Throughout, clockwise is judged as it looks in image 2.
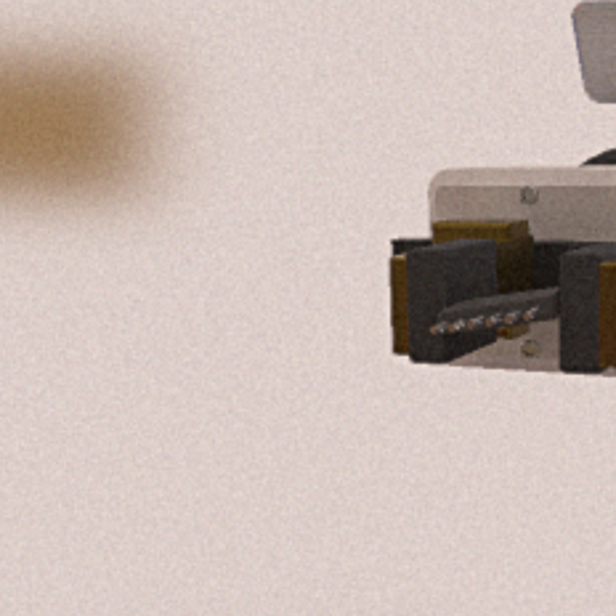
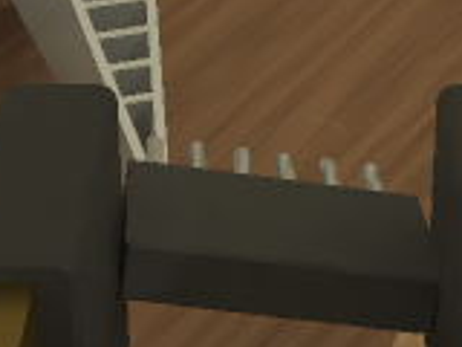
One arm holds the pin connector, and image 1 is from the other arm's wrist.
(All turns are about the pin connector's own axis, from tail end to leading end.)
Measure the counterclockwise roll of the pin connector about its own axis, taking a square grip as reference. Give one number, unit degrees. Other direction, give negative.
-10
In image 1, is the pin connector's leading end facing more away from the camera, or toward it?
Toward
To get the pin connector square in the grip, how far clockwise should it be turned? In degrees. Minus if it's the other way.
-10
